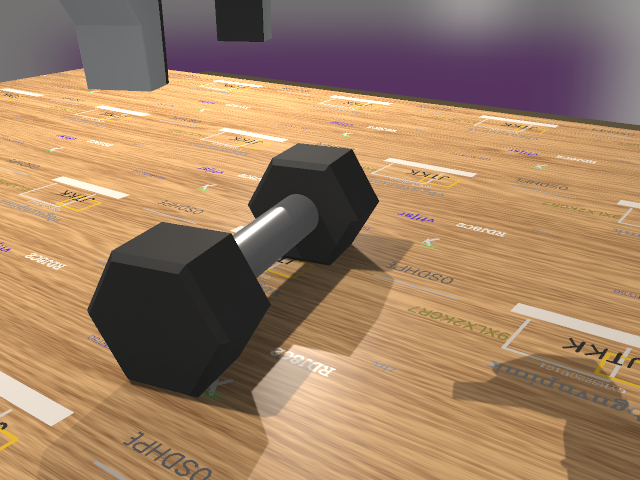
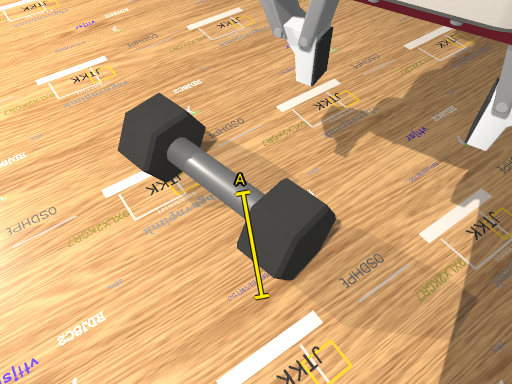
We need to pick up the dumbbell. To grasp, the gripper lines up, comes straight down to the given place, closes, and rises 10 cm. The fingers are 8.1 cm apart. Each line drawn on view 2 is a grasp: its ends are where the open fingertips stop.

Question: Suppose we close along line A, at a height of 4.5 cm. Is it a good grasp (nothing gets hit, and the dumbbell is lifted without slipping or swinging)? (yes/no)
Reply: no
